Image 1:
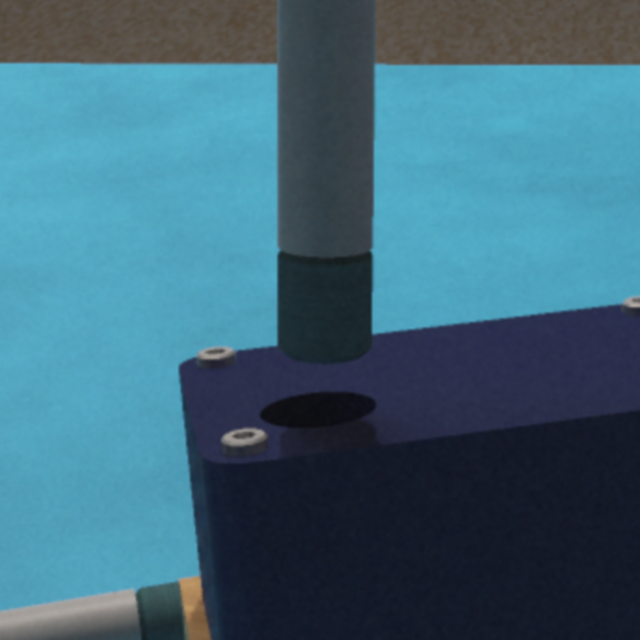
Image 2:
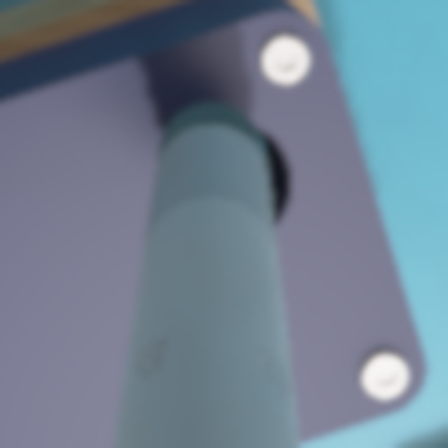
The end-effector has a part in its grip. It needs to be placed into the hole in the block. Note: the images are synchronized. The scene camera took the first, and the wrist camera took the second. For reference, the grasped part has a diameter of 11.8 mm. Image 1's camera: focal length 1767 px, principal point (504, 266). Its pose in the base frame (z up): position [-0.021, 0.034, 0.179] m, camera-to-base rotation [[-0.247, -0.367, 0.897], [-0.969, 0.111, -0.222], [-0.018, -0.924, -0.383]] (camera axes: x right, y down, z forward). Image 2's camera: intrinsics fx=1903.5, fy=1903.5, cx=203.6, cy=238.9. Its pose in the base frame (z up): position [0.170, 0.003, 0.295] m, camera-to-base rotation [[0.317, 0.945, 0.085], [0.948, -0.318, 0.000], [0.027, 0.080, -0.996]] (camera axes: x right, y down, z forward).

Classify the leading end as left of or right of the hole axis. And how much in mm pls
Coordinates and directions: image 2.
2.6 mm left
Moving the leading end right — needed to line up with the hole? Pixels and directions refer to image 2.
Yes
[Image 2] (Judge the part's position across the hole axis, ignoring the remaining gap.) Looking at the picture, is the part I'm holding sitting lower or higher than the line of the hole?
higher
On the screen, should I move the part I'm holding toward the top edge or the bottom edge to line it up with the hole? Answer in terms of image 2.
bottom
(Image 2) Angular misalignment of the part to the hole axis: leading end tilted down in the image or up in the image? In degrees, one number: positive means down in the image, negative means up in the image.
-0.4
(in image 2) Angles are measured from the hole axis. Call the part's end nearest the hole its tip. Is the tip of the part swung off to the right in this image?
Yes.
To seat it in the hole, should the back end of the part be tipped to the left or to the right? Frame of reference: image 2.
right
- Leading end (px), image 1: (324, 353)
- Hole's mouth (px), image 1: (318, 409)
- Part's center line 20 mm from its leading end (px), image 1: (325, 197)
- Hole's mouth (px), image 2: (227, 184)
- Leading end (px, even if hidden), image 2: (212, 153)
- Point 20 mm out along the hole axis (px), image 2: (244, 223)
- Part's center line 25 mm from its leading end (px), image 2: (211, 204)
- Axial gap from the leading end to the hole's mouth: 9.1 mm
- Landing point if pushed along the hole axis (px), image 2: (205, 138)
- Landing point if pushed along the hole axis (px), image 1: (330, 422)
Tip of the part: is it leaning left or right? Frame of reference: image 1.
Left.
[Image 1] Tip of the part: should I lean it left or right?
Right.
